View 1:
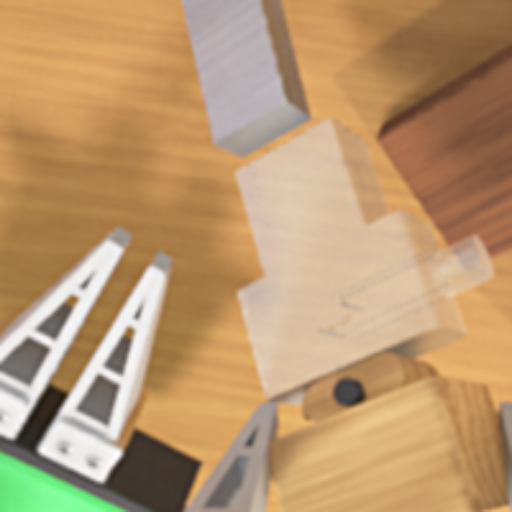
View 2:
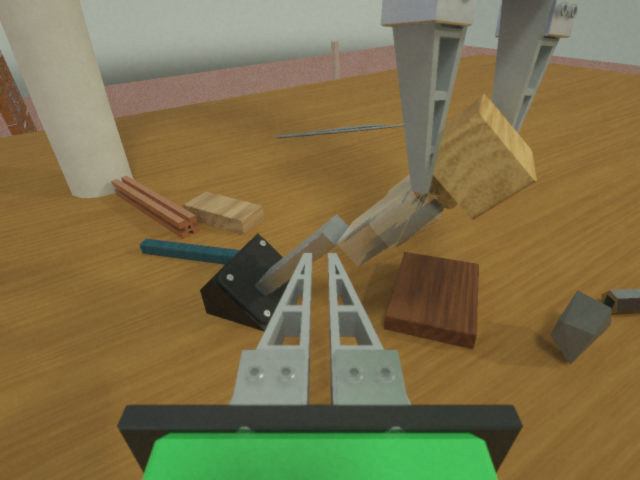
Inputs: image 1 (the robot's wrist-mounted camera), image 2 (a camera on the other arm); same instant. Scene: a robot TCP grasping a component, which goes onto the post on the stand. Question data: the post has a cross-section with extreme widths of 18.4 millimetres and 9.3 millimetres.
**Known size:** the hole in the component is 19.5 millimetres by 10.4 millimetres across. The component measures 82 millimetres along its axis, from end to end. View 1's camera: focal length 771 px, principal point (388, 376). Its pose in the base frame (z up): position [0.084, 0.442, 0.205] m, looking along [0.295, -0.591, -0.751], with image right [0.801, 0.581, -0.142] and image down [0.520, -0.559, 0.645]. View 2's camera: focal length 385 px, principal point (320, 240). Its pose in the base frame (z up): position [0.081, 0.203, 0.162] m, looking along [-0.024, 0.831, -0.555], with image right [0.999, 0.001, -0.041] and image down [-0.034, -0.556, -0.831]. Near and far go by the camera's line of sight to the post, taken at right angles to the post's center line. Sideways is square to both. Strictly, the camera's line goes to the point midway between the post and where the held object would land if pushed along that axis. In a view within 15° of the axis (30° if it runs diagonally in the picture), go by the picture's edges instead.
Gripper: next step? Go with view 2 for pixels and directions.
Tilt the component's rear end 3 degrees toward the viewer, pivoting on its leading end. Roll it 2 degrees anticlockwise, as seen from its rear end. Shift the component 11.0 mm toward the top of the picture and 3.3 mm toward the viewer. Then push it straight on.

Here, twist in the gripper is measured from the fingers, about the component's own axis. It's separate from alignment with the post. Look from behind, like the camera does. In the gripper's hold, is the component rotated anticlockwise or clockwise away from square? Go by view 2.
It's rotated anticlockwise by 27 degrees.

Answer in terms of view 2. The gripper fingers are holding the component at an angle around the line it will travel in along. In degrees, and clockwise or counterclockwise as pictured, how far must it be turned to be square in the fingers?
27 degrees, clockwise

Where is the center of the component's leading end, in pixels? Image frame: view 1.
(301, 157)

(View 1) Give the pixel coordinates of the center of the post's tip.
(262, 131)

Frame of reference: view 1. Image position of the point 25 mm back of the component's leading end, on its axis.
(333, 263)

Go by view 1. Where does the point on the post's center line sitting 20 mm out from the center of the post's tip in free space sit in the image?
(285, 222)

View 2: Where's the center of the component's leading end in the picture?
(355, 243)

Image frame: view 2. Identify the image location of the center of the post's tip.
(336, 229)

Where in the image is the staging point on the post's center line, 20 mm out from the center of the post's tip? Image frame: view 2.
(363, 208)

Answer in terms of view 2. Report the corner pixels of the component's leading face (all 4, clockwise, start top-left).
(353, 220), (373, 242), (358, 267), (336, 243)

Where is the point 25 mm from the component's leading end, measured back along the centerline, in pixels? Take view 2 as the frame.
(393, 216)

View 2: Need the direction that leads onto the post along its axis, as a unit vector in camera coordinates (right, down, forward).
[-0.60, 0.47, 0.64]

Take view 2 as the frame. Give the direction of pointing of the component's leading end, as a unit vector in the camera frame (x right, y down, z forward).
[-0.62, 0.49, 0.61]

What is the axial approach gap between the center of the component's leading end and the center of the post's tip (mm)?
2.2

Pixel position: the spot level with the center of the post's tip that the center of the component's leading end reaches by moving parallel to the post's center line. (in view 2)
(352, 245)

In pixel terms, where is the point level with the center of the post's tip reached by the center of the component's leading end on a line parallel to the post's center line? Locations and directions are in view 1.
(299, 147)

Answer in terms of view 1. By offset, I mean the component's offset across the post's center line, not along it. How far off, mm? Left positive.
-6.4 mm

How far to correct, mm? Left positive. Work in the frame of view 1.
6.4 mm
